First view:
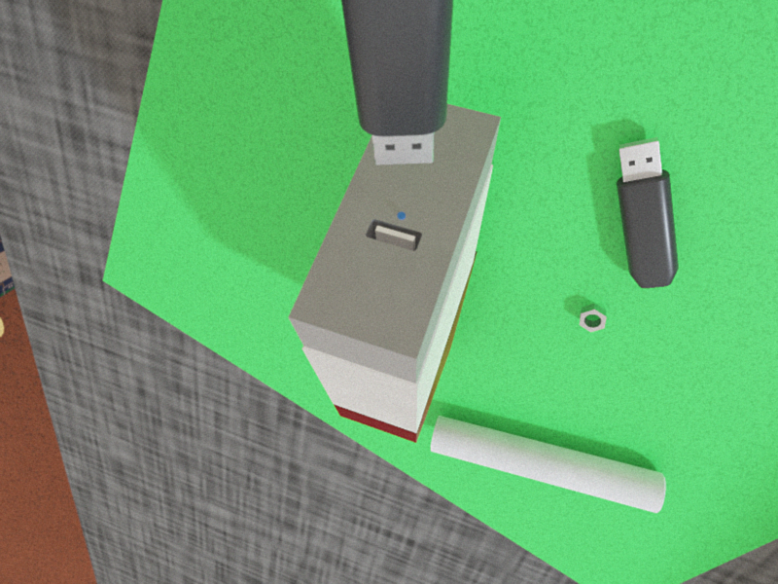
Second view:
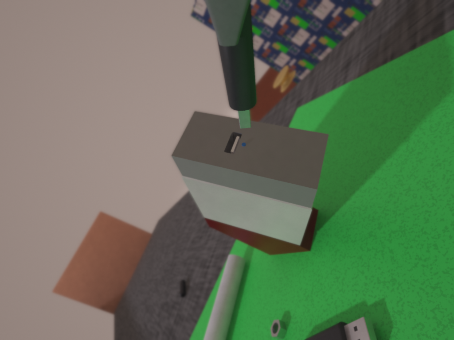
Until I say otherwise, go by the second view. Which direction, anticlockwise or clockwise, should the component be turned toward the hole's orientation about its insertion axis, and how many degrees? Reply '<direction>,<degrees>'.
clockwise,20
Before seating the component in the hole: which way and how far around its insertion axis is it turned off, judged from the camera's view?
counterclockwise 20°
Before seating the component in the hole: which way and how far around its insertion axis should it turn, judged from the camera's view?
clockwise 20°
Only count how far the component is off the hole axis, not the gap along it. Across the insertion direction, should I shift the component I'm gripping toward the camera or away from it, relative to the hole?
I should shift it away from the camera.
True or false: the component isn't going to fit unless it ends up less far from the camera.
False
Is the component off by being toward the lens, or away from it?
Toward the lens, 3.4 mm.
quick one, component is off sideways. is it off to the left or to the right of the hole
to the right
